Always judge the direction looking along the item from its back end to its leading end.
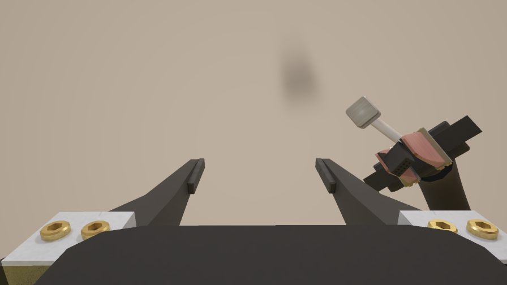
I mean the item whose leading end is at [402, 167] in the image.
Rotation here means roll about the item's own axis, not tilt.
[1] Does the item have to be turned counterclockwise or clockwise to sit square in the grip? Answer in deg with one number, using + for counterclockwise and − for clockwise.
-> 18
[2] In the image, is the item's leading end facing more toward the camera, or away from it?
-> toward
